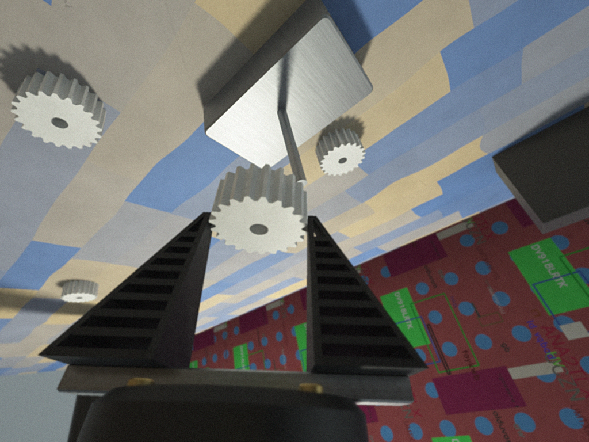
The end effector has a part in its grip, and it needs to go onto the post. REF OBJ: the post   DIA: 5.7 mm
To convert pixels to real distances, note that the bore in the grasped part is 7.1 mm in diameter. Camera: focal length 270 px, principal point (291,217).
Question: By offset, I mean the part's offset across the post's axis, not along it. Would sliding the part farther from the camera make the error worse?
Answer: No

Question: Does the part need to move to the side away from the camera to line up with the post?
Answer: Yes

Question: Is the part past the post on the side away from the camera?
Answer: No

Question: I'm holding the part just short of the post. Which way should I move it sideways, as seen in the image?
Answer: Right.

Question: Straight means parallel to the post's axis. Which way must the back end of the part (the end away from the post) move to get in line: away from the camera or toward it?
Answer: Away from the camera

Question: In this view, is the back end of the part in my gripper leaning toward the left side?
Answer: Yes

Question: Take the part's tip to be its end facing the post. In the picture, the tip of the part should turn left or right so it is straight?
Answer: left

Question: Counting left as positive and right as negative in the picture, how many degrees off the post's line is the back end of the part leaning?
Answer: 12°
